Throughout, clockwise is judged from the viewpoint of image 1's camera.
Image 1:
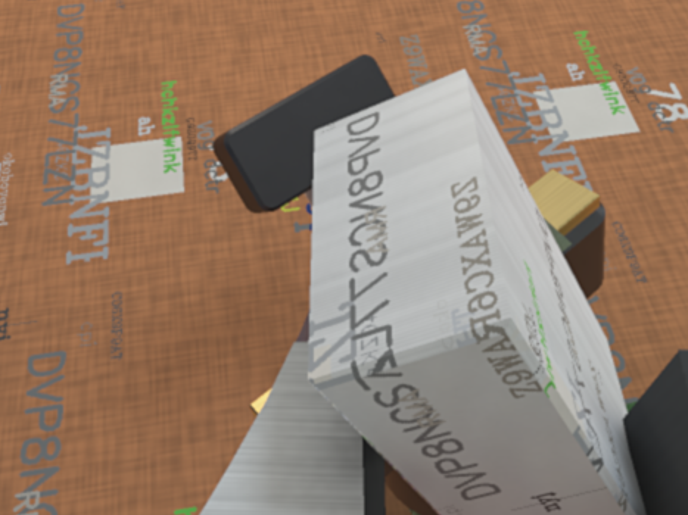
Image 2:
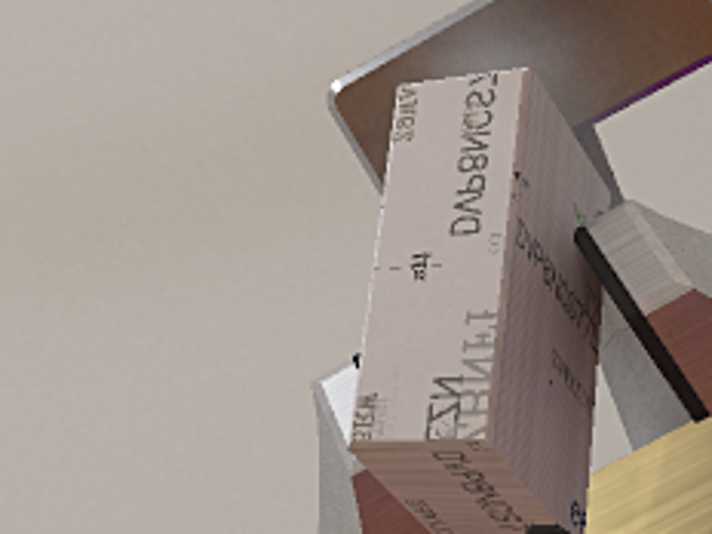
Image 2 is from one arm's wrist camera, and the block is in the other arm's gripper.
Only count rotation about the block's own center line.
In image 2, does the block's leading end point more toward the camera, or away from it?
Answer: Toward
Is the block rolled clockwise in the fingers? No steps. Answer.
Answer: No
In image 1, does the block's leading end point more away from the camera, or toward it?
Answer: Away
